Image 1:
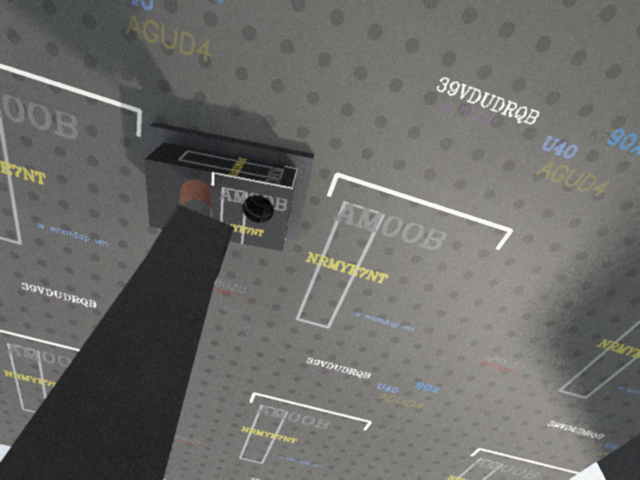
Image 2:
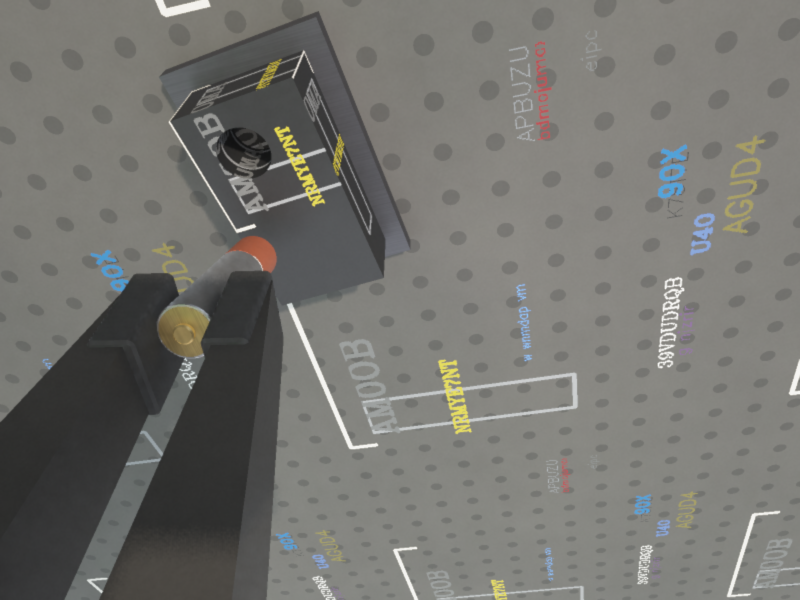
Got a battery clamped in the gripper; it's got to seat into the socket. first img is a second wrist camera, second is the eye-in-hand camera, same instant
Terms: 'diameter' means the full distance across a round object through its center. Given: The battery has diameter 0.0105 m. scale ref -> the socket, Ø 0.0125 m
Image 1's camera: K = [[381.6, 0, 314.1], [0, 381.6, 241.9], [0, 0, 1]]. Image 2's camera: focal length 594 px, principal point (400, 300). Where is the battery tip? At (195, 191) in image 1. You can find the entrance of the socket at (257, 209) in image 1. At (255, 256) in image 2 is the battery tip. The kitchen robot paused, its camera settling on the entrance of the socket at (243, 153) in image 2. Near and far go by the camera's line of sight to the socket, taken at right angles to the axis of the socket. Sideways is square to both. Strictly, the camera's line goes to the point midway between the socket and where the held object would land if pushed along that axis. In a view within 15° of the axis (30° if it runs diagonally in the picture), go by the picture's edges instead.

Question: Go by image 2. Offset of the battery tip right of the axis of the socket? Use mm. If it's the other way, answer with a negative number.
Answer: 10.8
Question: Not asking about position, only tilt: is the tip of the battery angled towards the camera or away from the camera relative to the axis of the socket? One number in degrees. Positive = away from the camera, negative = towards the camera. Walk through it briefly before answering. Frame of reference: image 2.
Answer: If it were straight, the battery would be seen about 38° from end-on
It's seen about 23° from end-on
Its back end leans 38 - 23 = 15° towards the camera, so its tip points away from the camera
So: 15
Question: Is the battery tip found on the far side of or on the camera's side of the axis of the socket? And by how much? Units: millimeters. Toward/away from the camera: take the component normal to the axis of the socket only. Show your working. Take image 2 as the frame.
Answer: Image 2: tip at (255, 256), socket at (243, 153)
Image 1: tip at (195, 191), socket at (257, 209)
Let g be the gap along the axis, d the offset away from image 2's camera, and s the offset to the right in image 2
s ≈ 10.8 mm
In image 2 it looks 20.6 mm out along the axis: 0.49 g + 0.87 d - 0.07 s = 20.6
In image 1 it looks 2.4 mm out along the axis: 0.52 g - 0.47 d + 0.71 s = 2.4
Solving: g = 8.0 mm, d = 20.0 mm
So: Far side, 20.0 mm
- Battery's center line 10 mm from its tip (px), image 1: (195, 207)
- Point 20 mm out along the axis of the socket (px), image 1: (246, 237)
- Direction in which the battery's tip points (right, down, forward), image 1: [-0.23, -0.64, 0.73]
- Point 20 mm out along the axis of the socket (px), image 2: (222, 198)
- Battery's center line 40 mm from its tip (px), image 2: (194, 323)
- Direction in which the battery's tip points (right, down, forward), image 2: [0.04, -0.36, 0.93]
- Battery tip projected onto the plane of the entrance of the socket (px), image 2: (261, 238)
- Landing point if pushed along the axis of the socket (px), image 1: (202, 182)
